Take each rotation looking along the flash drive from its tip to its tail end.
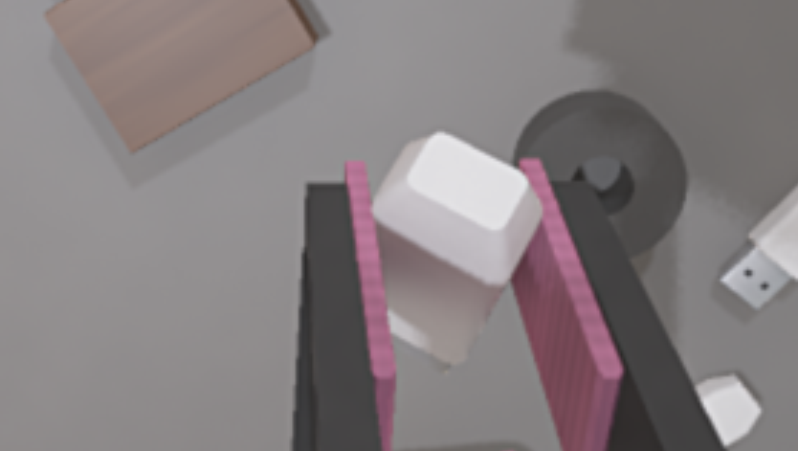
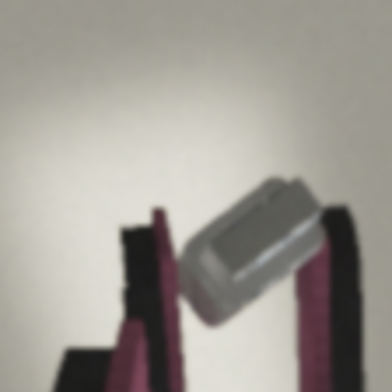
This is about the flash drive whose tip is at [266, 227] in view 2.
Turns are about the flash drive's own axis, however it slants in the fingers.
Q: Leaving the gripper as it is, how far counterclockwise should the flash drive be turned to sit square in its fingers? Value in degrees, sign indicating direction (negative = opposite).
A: -31
